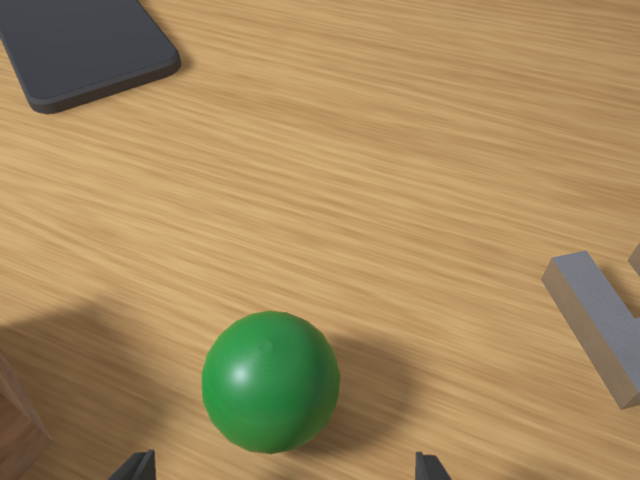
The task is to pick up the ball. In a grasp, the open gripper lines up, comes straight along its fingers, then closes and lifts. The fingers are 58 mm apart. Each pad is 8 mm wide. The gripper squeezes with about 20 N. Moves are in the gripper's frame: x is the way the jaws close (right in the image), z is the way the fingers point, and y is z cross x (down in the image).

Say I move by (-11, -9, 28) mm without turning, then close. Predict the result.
It's held firmly, and lifts cleanly.

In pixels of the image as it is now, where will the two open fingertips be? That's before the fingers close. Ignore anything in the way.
(144, 377) and (358, 378)
